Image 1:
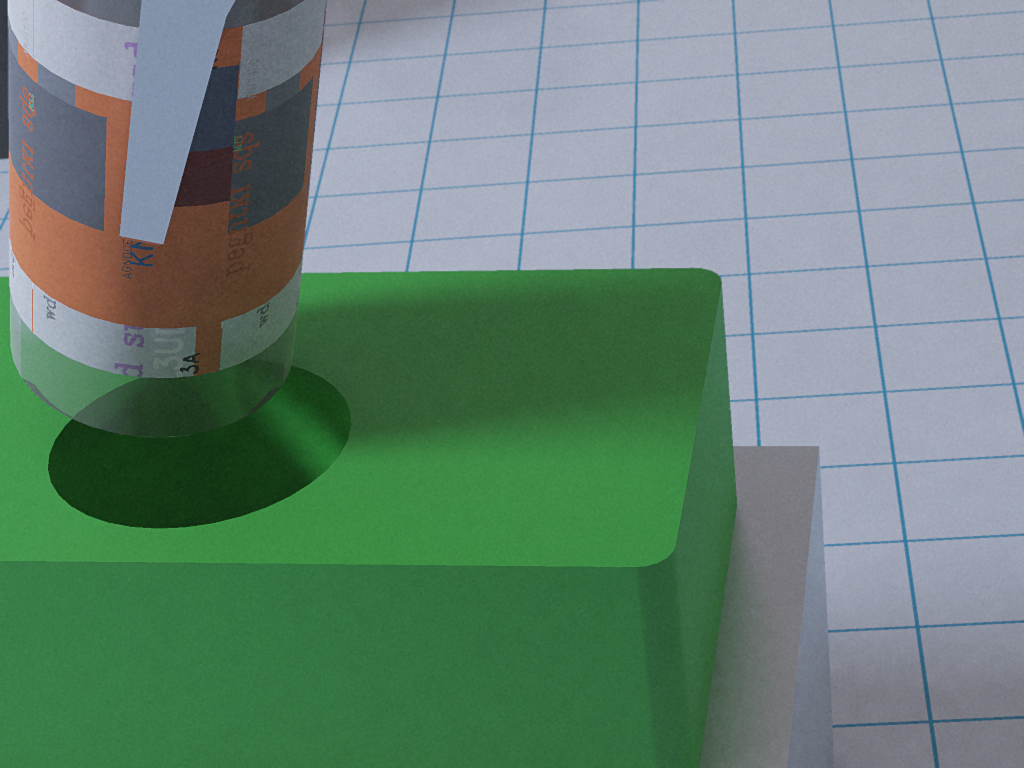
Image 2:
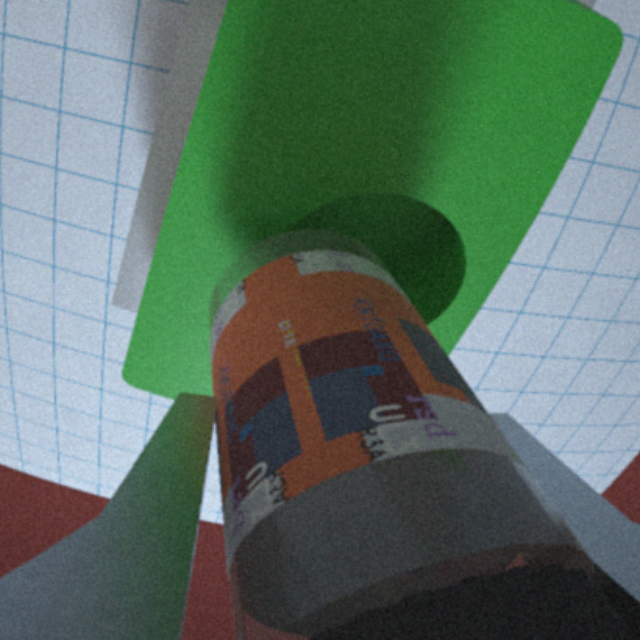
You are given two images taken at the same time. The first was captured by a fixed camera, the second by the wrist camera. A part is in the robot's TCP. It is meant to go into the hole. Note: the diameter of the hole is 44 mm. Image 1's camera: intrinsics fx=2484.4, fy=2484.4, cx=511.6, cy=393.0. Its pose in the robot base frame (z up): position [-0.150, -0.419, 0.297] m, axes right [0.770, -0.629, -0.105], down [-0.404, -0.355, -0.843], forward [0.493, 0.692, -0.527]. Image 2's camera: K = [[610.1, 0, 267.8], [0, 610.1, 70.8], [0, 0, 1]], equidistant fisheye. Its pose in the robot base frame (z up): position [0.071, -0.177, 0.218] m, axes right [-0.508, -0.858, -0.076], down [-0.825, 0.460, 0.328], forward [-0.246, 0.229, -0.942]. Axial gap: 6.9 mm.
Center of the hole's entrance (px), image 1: [199, 439]
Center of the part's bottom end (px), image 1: [152, 352]
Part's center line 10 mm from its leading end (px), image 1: [155, 299]
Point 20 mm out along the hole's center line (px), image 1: [175, 320]
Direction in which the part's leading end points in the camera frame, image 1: [-0.13, 0.75, 0.65]
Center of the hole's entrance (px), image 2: [371, 275]
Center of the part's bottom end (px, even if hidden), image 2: [301, 310]
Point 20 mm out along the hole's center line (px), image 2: [377, 335]
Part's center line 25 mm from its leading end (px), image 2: [324, 374]
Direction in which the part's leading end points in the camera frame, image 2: [-0.12, -0.13, 0.98]
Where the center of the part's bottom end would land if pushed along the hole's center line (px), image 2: [302, 291]
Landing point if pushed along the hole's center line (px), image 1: [161, 391]
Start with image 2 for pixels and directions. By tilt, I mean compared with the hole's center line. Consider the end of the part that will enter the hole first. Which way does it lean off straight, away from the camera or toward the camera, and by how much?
Away from the camera, 11°
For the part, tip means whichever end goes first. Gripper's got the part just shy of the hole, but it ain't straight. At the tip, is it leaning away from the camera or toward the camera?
Away
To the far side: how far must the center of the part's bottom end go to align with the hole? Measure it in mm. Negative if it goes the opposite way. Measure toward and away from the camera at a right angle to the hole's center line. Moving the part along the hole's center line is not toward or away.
-3.9
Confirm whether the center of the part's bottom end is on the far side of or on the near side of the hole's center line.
Far side
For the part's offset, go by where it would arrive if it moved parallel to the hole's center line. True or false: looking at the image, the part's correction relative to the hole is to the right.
True
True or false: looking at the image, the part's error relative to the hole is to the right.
False
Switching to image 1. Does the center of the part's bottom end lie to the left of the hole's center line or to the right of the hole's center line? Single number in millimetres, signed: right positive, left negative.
-4.1
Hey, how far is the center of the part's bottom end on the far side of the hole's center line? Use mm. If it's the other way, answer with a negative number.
+15.6
